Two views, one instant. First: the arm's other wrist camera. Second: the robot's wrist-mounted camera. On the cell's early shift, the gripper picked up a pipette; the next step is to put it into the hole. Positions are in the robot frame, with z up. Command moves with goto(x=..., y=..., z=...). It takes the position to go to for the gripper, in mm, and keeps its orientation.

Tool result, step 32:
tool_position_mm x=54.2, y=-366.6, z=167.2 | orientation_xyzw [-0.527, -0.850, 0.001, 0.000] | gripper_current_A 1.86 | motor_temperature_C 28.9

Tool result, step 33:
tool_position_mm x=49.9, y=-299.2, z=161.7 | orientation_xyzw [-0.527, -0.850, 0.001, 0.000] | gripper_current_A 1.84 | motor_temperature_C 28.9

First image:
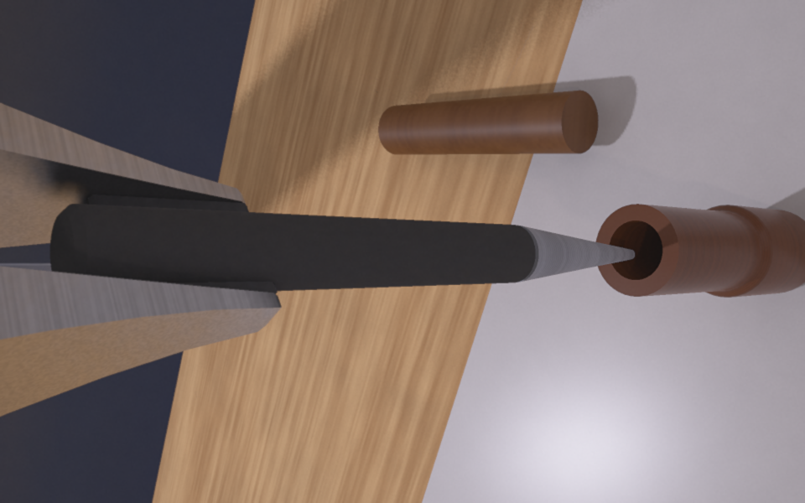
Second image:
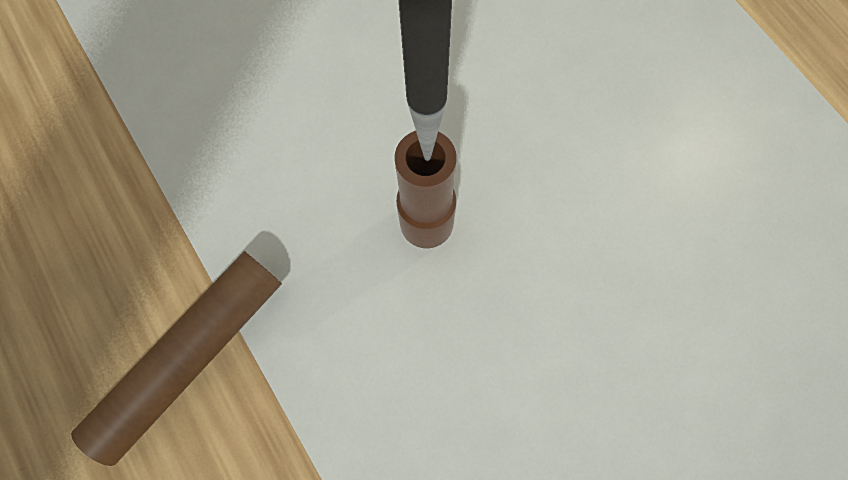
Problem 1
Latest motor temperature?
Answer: 28.9 C
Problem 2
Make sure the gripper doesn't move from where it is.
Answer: goto(x=49.9, y=-299.2, z=161.7)
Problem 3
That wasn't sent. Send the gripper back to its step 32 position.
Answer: goto(x=54.2, y=-366.6, z=167.2)
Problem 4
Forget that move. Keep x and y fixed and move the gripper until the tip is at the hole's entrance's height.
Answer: goto(x=49.9, y=-299.2, z=160.2)
